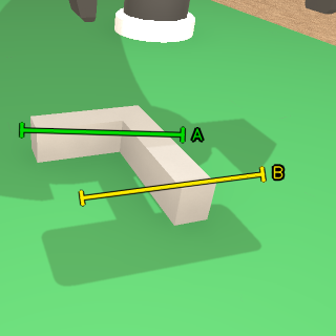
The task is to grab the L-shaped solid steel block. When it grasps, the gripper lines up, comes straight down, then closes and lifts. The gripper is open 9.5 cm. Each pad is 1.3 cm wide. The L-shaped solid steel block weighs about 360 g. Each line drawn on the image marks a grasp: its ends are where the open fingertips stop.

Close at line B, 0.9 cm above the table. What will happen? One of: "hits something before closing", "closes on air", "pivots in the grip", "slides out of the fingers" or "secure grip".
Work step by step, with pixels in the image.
Open fingertips: [82, 198] and [262, 174]
Way in: clear.
The fingers overlap it by 1.1 cm from their tips.
Width at the pads: 1.7 cm
Once gripped, the pads press on it head-on.
Weight: about 360 g
Center of mass: [123, 148], 4.0 cm horizontally from the middle of where it's gripped
The pads can hold that.
Answer: secure grip
